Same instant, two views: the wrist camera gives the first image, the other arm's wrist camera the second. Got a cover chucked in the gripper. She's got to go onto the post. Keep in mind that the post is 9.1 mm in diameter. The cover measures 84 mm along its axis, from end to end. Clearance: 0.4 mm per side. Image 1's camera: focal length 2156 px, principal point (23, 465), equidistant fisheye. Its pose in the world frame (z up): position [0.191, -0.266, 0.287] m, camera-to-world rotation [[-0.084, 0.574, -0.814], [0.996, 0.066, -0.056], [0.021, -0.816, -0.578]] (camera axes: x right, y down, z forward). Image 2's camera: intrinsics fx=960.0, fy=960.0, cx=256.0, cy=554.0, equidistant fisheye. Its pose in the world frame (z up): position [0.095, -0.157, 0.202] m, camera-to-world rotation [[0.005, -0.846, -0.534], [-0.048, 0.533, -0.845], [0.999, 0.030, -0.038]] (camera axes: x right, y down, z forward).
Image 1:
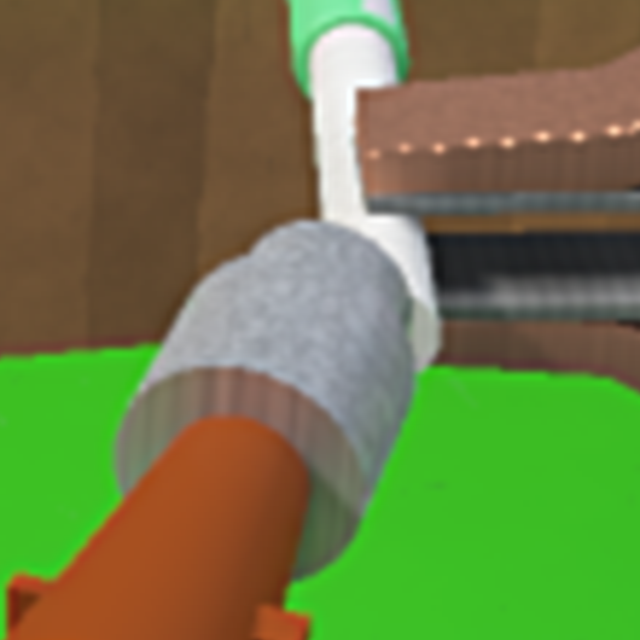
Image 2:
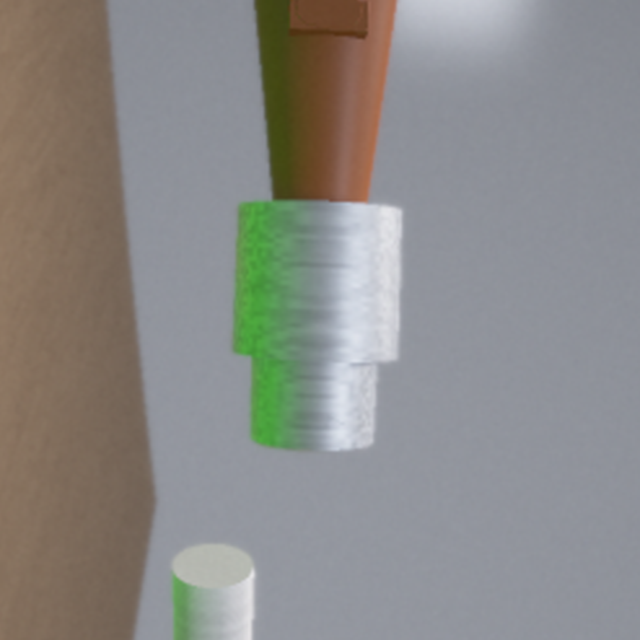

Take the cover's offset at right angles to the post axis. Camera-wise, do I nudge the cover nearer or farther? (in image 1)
farther
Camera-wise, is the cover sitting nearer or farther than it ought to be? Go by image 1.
nearer
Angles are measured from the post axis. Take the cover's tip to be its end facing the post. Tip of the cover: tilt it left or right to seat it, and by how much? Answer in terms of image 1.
Left by 15°
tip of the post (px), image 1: (386, 337)
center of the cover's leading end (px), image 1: (326, 299)
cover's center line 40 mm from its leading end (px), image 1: (175, 604)
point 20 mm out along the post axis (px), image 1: (401, 470)
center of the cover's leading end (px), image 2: (311, 441)
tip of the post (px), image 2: (212, 565)
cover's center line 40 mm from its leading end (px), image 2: (323, 77)
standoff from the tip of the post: 12.6 mm
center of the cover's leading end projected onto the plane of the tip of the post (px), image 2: (305, 539)
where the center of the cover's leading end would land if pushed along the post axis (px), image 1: (320, 223)
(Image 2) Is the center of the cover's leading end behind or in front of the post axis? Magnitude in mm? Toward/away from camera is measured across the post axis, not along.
behind, 6.2 mm
